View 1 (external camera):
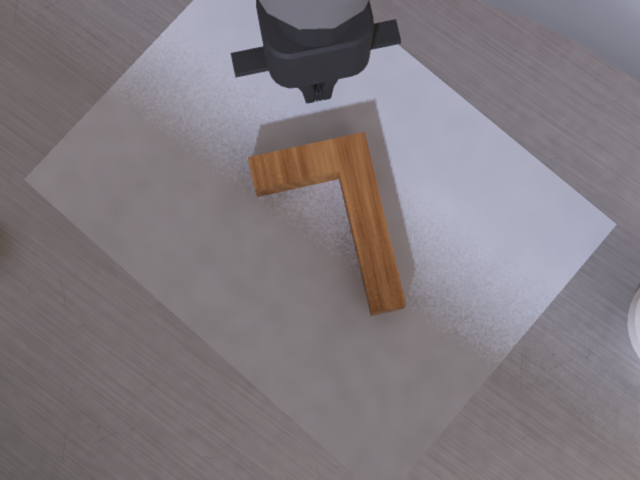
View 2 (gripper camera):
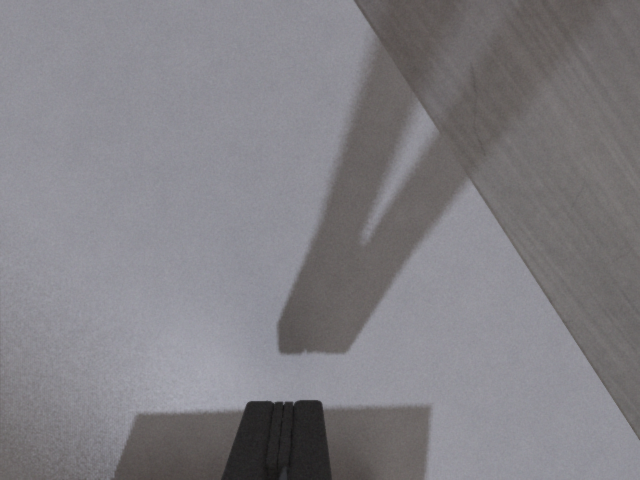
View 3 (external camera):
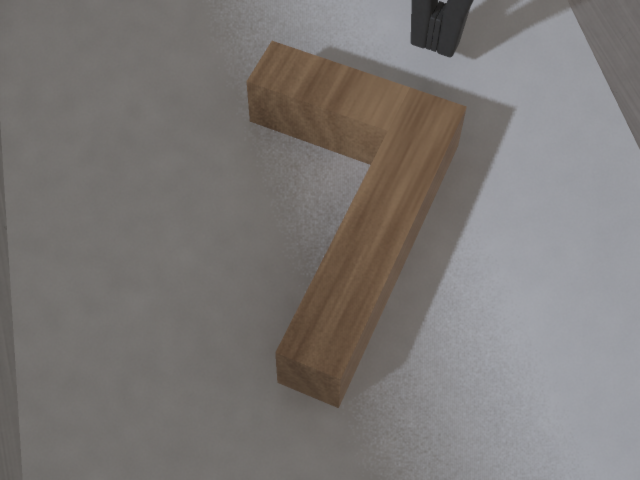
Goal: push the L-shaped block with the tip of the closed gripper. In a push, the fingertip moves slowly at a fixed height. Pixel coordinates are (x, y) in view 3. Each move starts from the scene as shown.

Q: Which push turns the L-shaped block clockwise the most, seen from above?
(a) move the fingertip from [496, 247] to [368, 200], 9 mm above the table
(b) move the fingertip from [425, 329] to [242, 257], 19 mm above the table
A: (b)
